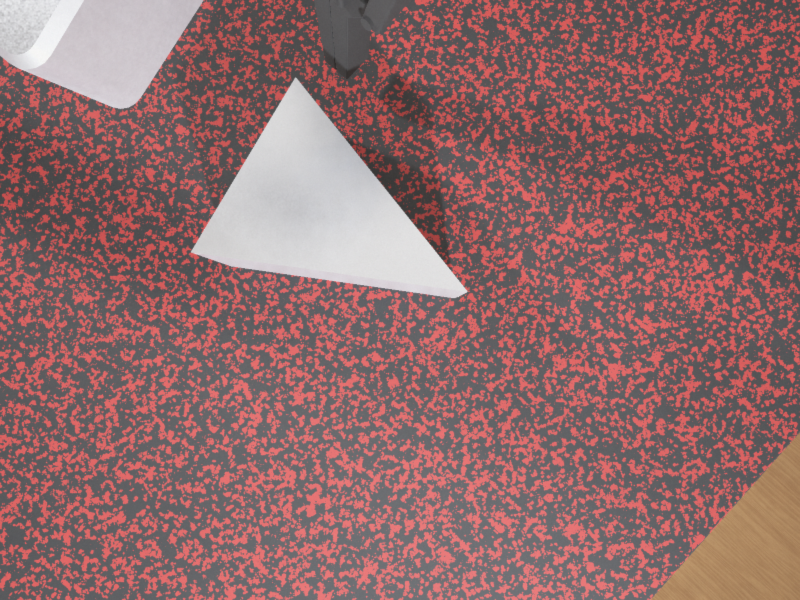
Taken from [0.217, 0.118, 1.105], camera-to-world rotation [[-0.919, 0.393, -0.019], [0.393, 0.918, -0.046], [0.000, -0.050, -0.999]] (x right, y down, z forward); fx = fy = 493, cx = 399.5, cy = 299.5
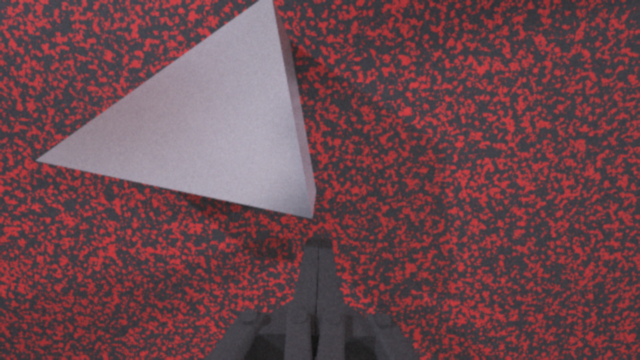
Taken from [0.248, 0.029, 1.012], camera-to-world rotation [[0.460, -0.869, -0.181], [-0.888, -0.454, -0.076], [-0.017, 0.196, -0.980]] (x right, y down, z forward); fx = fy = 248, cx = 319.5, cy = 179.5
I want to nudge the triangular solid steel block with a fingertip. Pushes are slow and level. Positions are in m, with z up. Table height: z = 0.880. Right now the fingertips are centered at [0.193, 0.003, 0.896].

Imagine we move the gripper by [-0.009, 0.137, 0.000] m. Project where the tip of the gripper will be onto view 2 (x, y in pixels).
[53, 141]

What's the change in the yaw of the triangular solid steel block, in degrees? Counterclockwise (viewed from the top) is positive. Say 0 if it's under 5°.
0
